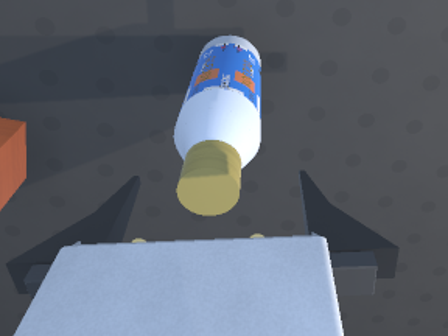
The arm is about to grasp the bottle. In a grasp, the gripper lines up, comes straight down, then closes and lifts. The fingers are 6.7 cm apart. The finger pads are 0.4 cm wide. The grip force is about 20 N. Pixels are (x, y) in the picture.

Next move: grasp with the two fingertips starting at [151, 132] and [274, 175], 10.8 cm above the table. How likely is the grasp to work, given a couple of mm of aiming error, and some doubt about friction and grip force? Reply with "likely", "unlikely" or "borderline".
likely
